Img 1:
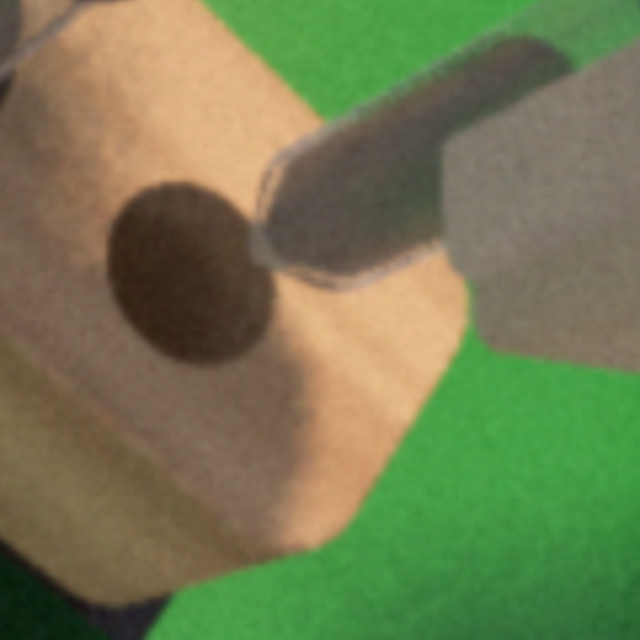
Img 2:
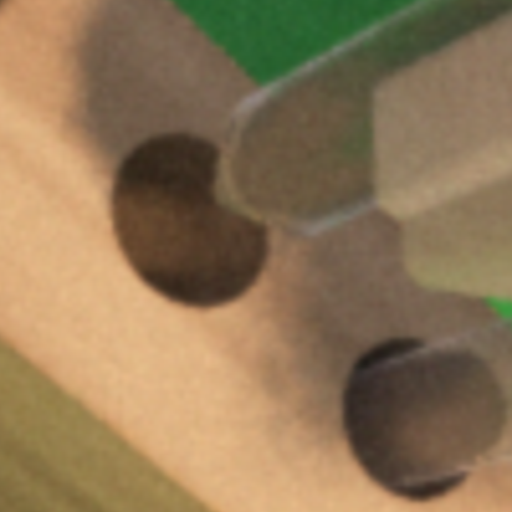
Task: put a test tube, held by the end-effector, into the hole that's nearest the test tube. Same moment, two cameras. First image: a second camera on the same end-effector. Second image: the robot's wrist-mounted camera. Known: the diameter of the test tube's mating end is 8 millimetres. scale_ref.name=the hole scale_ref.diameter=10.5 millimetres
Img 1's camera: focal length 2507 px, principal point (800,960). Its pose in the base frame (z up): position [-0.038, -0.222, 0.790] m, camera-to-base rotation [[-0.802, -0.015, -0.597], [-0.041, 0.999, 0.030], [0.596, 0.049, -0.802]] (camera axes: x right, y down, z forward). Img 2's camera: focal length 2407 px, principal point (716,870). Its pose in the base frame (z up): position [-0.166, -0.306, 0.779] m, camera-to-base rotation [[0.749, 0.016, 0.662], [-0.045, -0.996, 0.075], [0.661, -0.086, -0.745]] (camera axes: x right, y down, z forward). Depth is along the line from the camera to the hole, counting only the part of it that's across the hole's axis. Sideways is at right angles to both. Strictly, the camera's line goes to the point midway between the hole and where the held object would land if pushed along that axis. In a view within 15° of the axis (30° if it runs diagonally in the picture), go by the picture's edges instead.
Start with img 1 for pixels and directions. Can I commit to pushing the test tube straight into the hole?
Yes. It's lined up and straight, so guide it straight in.
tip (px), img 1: (264,248)
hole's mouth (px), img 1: (192,274)
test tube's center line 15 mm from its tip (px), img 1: (402,177)
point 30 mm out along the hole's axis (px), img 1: (472,128)
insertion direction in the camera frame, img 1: [-0.63, 0.02, 0.78]
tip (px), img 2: (229,192)
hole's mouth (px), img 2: (191,221)
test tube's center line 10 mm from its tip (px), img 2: (316,148)
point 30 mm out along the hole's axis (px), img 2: (464,85)
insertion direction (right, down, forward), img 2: [-0.63, 0.02, 0.78]
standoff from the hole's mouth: 0.7 cm
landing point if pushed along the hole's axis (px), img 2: (176,218)
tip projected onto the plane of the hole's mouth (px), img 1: (209,276)
